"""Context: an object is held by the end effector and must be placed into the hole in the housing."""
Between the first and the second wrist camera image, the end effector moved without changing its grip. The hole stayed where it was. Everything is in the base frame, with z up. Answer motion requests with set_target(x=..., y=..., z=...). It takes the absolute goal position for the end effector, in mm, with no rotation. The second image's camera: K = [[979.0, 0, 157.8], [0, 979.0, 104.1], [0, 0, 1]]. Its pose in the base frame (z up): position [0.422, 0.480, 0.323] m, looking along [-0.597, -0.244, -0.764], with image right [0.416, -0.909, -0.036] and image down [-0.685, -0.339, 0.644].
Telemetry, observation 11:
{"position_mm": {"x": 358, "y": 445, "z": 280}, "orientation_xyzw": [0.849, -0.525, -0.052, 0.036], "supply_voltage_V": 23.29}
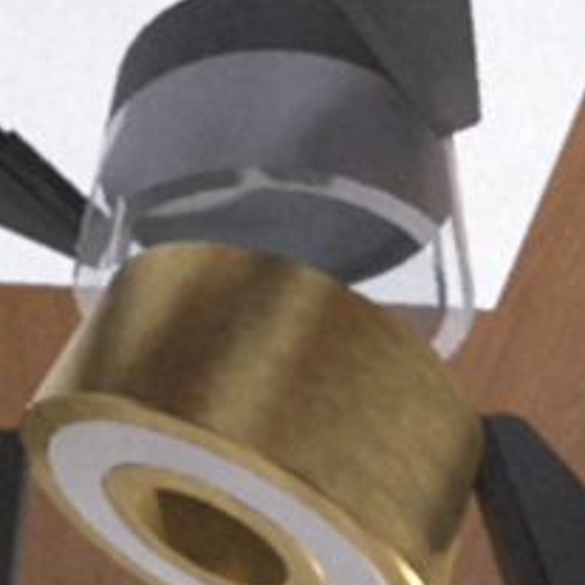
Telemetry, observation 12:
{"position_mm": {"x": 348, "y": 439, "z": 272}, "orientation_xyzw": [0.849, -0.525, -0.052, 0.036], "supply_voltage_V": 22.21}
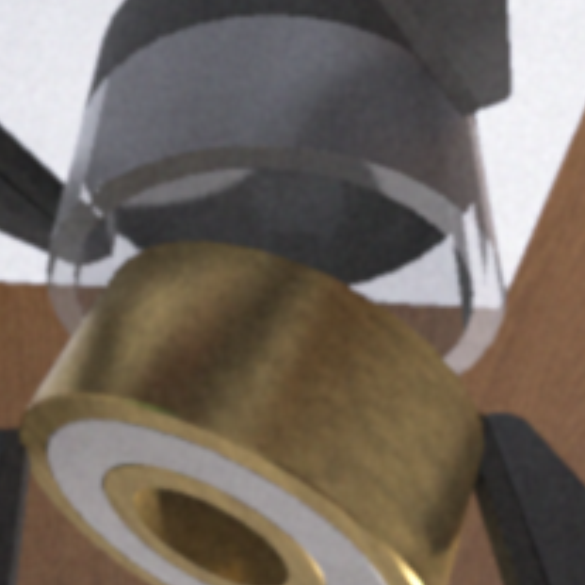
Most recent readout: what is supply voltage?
22.21 V
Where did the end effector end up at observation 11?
{"x": 358, "y": 445, "z": 280}
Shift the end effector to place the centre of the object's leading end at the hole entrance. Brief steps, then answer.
Now at {"x": 348, "y": 439, "z": 272}
Move by {"x": 3, "y": 2, "z": -7}
x: 348 + 3 = 351
y: 439 + 2 = 441
z: 272 - 7 = 265
Answer: set_target(x=351, y=441, z=265)
